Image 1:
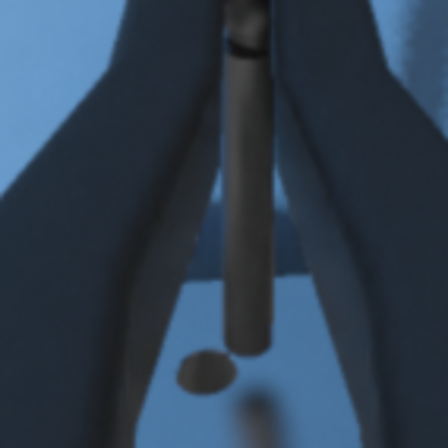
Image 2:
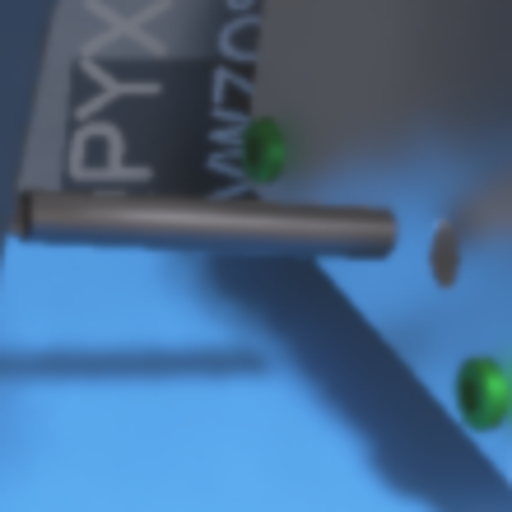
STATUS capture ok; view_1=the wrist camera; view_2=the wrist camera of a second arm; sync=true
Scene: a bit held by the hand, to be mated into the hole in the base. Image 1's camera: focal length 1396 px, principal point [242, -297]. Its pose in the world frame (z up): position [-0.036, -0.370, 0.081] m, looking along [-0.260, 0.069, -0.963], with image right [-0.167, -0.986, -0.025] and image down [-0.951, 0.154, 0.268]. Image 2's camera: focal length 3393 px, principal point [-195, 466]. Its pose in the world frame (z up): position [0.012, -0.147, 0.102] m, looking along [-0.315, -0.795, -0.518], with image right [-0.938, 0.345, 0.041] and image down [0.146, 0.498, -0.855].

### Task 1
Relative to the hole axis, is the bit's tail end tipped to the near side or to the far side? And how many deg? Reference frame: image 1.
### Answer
7° to the near side
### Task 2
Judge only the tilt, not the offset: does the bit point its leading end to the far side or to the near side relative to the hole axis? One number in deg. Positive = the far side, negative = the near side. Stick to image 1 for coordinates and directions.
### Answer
+7
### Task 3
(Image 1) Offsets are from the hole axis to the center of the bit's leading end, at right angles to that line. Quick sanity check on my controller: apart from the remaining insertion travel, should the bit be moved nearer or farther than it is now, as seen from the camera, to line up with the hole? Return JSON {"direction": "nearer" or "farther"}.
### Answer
{"direction": "farther"}
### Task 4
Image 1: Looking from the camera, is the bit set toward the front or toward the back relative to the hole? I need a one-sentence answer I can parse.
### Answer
It is set toward the front.
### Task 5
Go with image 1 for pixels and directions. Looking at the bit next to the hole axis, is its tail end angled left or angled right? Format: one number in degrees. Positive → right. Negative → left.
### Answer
+5
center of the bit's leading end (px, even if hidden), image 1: [248, 342]
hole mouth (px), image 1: [206, 371]
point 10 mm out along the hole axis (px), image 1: [194, 272]
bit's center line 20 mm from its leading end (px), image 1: [248, 150]
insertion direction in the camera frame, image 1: [0.10, 0.96, 0.26]
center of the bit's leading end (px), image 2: [389, 234]
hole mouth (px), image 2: [443, 254]
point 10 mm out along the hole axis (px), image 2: [326, 266]
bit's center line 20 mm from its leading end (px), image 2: [149, 222]
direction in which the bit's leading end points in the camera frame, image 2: [0.97, 0.03, 0.23]
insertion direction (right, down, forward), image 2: [0.96, -0.11, 0.26]
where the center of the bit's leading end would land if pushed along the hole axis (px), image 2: [423, 230]
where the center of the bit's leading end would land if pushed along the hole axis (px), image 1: [251, 370]
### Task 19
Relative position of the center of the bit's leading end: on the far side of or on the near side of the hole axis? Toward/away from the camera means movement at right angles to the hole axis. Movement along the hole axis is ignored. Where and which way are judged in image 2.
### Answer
far side
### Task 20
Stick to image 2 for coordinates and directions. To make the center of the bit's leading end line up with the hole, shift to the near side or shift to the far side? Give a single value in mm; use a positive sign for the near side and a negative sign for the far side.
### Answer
+3.2
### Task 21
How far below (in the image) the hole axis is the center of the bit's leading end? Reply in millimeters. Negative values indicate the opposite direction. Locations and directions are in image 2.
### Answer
-2.0
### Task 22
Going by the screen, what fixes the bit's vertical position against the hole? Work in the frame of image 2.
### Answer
Bring it lower
